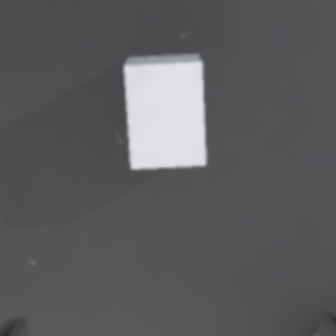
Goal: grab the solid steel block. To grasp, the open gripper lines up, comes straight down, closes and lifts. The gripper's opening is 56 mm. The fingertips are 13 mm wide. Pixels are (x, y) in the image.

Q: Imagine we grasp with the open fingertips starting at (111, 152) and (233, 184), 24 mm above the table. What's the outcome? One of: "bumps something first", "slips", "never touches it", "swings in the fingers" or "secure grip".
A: slips
